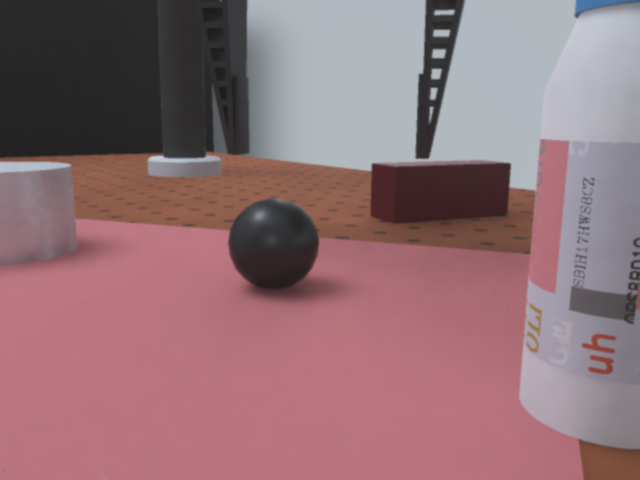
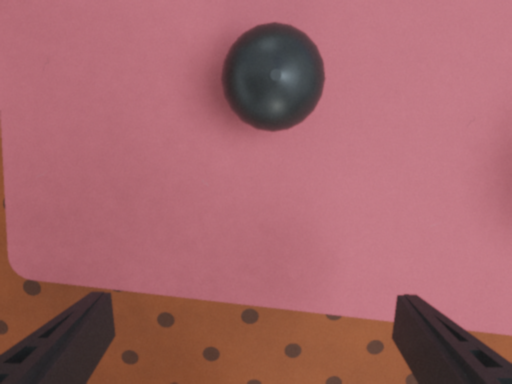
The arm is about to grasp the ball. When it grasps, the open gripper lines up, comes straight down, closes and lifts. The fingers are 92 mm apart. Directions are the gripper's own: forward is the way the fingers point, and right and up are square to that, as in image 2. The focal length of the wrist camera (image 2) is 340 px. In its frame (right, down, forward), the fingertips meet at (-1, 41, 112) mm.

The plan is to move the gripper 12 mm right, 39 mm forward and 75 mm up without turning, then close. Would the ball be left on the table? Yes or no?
No

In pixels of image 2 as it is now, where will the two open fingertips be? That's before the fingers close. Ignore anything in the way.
(168, 83) and (406, 86)

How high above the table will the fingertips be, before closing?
11 mm
